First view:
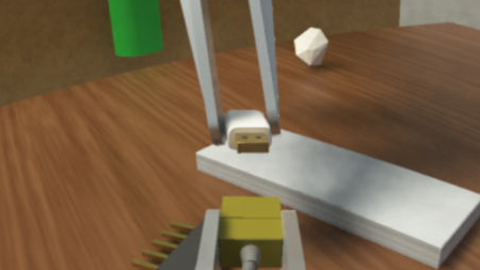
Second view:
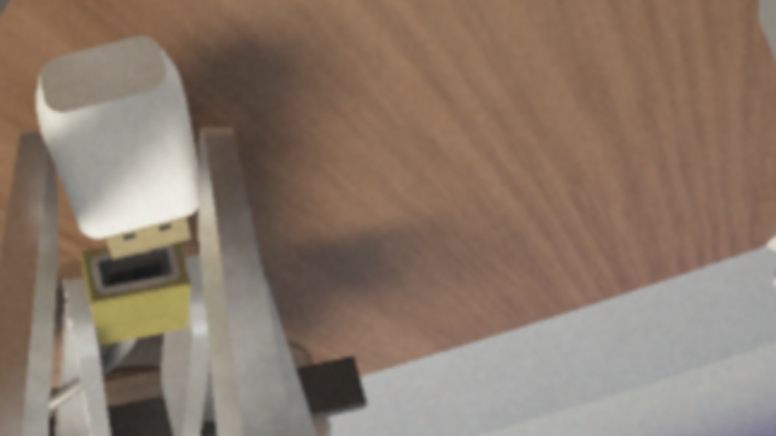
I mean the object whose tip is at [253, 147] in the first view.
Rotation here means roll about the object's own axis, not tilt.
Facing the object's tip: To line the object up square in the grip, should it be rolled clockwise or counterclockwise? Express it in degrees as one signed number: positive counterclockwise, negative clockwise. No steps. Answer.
11.3

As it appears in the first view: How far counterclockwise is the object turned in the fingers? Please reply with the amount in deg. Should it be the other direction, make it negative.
-11.3
